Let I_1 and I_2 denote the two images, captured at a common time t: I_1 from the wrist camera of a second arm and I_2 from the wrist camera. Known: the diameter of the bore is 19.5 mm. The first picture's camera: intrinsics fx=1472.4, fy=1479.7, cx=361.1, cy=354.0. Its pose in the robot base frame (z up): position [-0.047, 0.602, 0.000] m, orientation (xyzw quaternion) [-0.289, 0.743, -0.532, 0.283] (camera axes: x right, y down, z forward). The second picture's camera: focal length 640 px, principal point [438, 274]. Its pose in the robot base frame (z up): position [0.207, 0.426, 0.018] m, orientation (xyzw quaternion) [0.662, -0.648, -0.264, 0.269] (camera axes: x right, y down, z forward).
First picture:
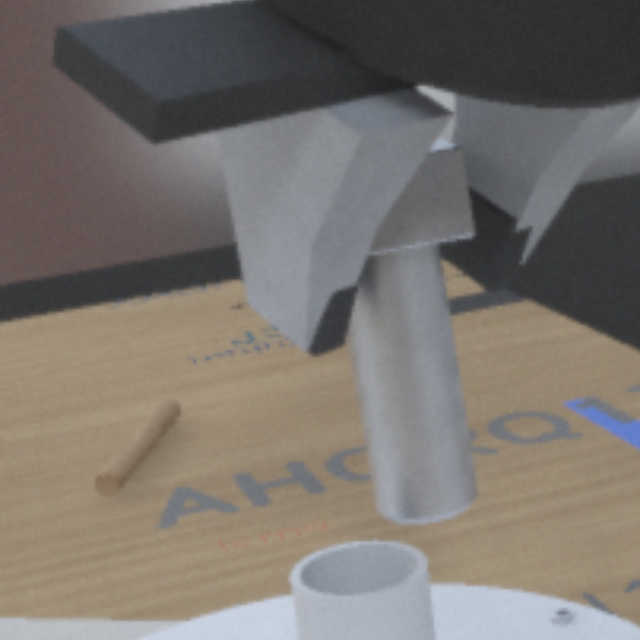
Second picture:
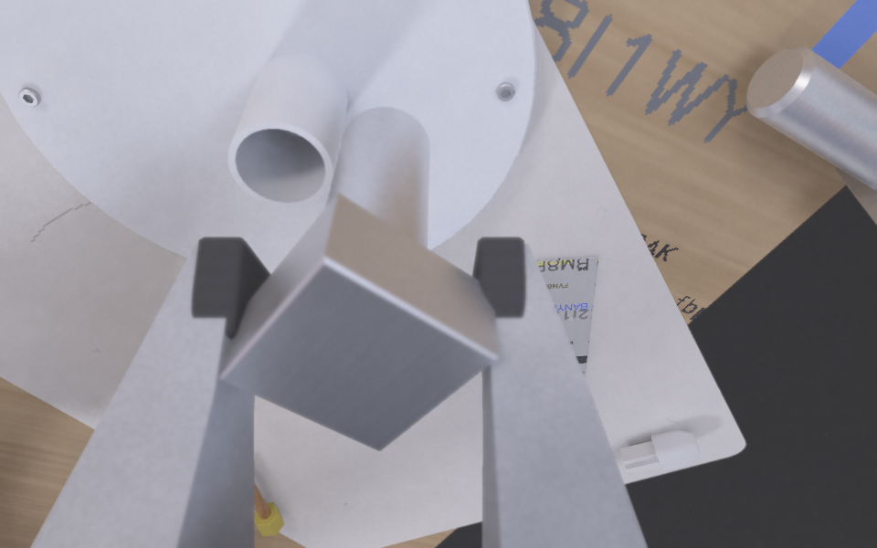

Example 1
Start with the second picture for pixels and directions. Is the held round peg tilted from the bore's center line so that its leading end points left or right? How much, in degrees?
Right, 1.5 degrees
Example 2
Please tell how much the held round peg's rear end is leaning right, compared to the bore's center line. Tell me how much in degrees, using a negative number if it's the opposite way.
-1.5
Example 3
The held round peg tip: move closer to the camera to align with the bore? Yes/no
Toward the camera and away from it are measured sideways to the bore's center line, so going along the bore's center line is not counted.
No
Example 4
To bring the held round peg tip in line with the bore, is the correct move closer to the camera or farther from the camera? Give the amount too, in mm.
Farther, 12.8 mm
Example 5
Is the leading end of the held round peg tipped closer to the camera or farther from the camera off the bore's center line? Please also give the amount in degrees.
Farther, 4.2 degrees
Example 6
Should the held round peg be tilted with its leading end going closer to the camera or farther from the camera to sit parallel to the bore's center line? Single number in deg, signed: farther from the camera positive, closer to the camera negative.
-4.2
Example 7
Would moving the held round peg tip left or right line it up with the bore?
Left
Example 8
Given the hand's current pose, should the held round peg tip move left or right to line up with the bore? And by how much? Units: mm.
Left, 20.9 mm
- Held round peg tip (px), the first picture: [428, 508]
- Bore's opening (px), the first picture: [358, 568]
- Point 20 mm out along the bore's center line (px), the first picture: [344, 454]
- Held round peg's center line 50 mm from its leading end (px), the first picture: [382, 232]
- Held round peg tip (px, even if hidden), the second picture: [386, 144]
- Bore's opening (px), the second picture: [280, 167]
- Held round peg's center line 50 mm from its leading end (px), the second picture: [364, 304]
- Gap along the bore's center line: 0.7 mm
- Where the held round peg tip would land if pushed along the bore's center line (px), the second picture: [386, 142]
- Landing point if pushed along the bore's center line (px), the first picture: [429, 512]
